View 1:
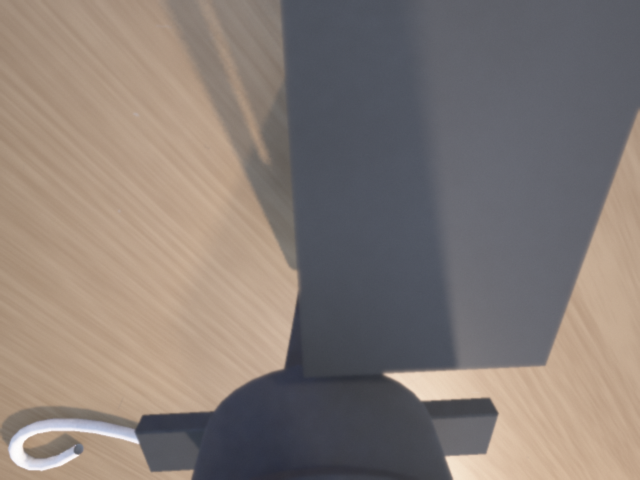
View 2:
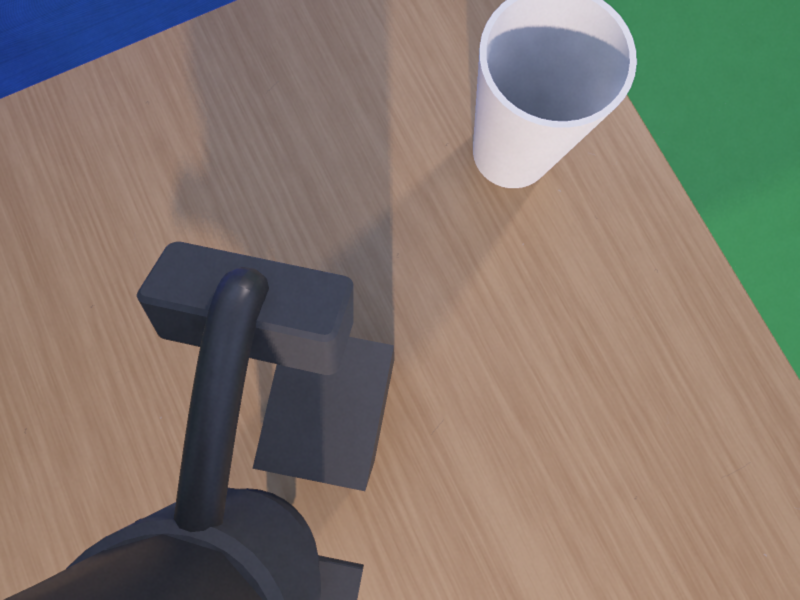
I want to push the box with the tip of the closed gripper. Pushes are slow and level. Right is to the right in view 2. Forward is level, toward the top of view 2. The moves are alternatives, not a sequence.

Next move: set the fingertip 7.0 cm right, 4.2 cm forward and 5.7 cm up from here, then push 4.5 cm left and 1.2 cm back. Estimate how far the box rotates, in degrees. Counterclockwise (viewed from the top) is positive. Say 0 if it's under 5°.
-40

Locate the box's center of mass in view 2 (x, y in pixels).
(336, 403)

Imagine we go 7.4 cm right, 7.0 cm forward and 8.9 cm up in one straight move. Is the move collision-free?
No.
